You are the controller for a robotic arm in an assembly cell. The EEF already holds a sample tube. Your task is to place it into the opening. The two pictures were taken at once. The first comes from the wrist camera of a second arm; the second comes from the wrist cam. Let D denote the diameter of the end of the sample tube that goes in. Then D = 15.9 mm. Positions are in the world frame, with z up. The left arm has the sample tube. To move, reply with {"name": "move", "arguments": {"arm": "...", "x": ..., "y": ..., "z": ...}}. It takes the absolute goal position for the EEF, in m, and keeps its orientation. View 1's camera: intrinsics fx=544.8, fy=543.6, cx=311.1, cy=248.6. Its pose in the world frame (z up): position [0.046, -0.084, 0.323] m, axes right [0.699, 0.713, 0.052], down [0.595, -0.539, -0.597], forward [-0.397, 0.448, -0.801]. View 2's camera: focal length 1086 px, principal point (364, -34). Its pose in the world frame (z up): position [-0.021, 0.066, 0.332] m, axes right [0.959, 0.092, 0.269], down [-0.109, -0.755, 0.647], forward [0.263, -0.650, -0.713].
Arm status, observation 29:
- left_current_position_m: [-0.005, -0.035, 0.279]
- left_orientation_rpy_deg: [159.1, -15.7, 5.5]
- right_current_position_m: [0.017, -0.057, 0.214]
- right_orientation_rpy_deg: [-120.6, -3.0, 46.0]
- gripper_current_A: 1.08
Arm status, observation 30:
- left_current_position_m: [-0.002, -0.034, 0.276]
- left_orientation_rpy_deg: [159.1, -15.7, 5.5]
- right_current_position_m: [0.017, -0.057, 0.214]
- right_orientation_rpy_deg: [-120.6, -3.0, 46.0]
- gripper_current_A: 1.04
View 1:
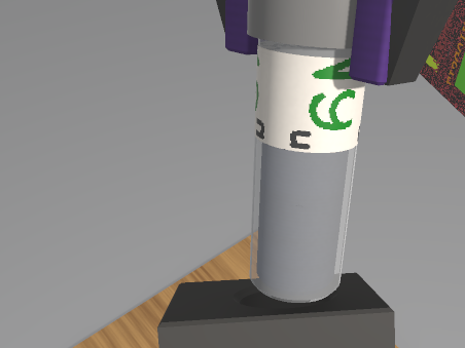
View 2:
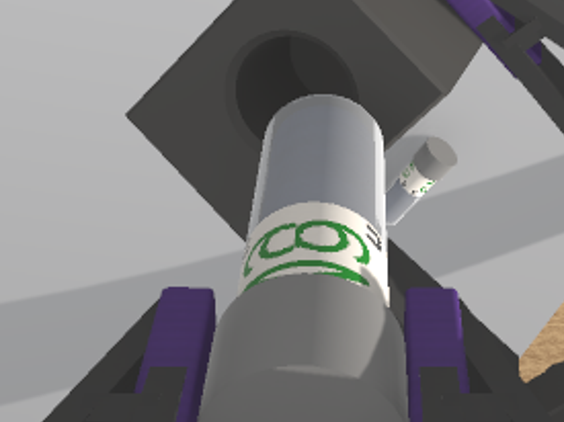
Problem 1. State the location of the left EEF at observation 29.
[-0.005, -0.035, 0.279]
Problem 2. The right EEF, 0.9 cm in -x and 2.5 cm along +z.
{"name": "move", "arguments": {"arm": "right", "x": 0.008, "y": -0.057, "z": 0.239}}
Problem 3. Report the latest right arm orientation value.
[-120.6, -3.0, 46.0]
